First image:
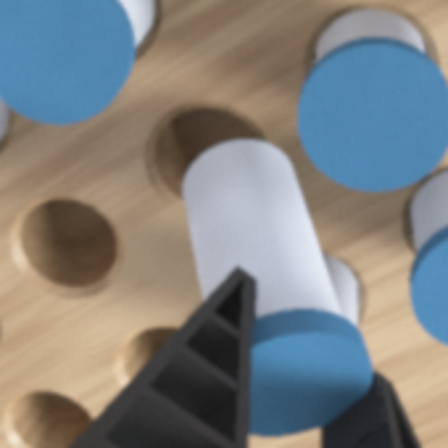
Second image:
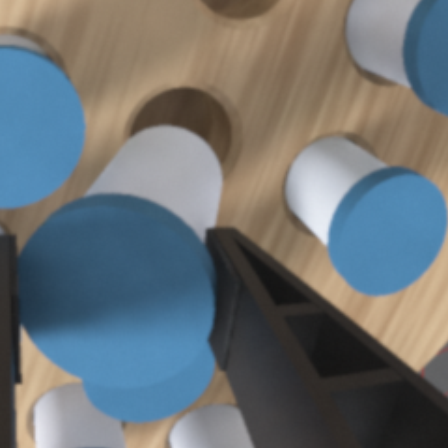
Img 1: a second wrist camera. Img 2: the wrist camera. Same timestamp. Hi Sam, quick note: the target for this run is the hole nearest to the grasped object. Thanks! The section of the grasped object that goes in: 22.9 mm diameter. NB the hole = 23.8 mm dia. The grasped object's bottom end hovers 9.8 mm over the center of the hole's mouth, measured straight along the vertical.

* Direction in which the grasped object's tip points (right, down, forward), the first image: [-0.21, -0.73, 0.65]
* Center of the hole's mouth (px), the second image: (183, 141)
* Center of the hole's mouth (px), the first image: (207, 162)
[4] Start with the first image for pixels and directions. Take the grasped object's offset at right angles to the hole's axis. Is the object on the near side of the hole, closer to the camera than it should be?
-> Yes
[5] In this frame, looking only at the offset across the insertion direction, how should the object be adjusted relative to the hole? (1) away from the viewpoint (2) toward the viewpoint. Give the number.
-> 1
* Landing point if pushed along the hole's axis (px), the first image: (242, 162)
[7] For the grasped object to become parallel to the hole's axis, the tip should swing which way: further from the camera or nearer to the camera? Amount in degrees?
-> 10° further
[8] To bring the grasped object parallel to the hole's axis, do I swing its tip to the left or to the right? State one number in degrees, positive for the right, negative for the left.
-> 19
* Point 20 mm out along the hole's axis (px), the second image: (209, 171)
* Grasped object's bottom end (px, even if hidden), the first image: (237, 181)
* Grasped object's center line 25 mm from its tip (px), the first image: (260, 266)
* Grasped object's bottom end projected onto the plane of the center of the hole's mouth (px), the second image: (157, 163)
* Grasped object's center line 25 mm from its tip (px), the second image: (147, 223)
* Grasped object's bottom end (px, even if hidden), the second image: (167, 178)
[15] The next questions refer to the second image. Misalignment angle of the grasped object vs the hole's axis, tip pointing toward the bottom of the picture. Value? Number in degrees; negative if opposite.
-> 1
